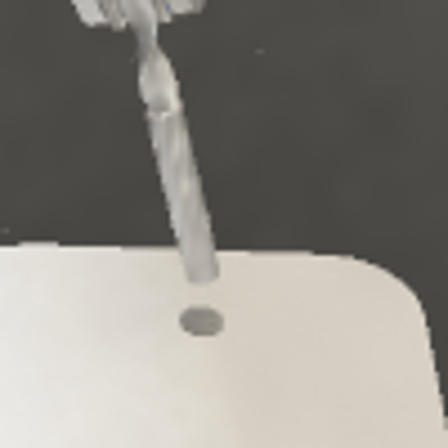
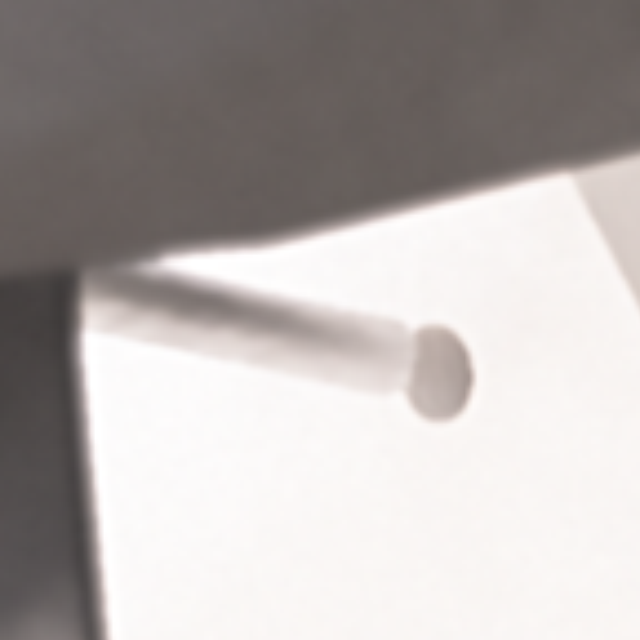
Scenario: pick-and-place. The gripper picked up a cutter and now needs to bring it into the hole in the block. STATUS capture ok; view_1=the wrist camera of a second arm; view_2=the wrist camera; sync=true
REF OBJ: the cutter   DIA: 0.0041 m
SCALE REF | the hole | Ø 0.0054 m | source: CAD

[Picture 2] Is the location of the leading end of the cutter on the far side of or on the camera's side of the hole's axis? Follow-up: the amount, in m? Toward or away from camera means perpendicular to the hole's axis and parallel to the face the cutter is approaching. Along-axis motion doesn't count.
Camera's side, 0.002 m
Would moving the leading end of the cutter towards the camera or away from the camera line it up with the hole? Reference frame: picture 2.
Away
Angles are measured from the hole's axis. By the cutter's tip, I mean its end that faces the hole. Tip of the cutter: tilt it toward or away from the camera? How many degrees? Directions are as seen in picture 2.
Away, 4°
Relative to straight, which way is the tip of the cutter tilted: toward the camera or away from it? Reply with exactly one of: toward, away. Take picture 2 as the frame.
toward
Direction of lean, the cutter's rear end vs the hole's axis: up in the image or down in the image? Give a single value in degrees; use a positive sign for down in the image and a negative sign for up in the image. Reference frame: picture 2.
-15
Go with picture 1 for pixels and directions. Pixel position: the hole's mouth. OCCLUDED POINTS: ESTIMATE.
(201, 321)
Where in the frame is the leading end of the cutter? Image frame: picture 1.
(203, 276)
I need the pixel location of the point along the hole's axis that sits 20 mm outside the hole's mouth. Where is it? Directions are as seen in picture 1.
(216, 184)
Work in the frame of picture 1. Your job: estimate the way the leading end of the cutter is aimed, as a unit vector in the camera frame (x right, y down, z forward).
[0.20, 0.74, 0.64]
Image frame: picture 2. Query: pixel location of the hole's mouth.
(435, 373)
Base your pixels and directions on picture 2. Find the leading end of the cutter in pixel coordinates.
(393, 359)
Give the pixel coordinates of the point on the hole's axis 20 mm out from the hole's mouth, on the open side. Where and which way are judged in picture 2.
(146, 410)
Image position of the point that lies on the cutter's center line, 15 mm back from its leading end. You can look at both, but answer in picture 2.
(158, 305)
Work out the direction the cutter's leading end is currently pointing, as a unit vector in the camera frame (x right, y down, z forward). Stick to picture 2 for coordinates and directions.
[0.85, 0.17, 0.50]
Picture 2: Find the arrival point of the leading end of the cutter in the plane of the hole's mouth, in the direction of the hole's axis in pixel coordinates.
(461, 350)
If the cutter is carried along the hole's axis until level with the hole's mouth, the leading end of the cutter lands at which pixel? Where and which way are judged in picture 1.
(200, 308)
